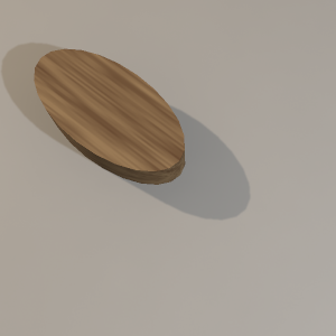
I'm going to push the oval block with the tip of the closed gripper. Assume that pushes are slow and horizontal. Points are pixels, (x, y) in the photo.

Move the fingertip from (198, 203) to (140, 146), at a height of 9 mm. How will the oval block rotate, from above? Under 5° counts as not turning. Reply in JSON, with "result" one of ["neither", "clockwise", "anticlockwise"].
{"result": "neither"}
